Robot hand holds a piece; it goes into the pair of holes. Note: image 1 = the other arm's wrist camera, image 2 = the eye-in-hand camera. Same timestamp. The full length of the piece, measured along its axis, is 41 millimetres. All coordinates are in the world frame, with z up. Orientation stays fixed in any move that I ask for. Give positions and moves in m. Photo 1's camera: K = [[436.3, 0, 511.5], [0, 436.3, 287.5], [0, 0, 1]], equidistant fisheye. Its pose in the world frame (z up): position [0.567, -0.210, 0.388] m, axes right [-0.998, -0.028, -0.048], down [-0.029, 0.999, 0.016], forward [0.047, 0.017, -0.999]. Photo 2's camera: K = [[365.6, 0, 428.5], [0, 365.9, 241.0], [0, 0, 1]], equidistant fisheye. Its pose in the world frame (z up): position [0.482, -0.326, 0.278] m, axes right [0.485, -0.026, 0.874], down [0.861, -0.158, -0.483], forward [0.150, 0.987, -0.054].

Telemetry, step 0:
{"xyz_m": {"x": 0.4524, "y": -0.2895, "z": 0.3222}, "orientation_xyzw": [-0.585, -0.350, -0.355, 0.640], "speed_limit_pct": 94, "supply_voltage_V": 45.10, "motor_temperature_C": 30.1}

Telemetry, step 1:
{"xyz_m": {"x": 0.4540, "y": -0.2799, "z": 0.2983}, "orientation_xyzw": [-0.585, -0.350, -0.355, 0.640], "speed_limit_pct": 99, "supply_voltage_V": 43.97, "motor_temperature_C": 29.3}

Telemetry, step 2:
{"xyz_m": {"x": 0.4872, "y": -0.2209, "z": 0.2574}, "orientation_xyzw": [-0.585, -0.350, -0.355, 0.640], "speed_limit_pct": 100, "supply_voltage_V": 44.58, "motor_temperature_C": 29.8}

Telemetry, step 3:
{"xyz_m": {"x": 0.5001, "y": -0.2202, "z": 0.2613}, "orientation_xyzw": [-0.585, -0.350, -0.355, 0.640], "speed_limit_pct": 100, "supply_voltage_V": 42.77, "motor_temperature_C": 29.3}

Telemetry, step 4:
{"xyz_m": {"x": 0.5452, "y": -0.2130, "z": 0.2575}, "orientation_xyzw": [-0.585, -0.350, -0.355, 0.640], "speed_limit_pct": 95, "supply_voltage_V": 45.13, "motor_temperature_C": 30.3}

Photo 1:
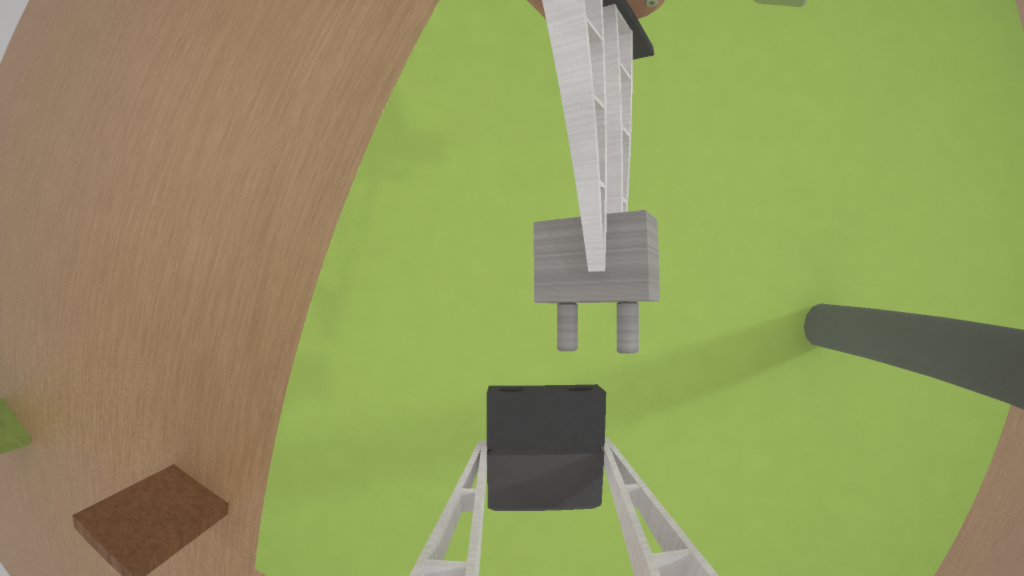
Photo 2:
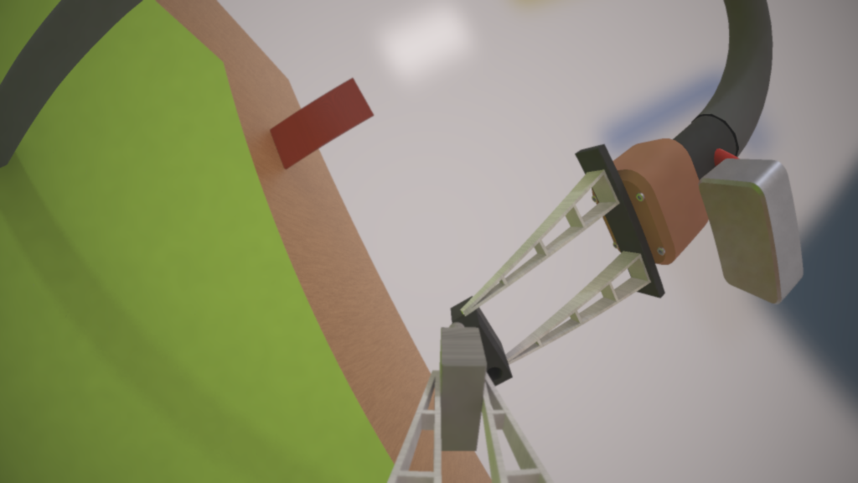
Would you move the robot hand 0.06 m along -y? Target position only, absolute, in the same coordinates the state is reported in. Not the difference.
{"x": 0.5452, "y": -0.2730, "z": 0.2575}

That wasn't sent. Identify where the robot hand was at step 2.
{"x": 0.4872, "y": -0.2209, "z": 0.2574}

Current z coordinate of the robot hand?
0.2575
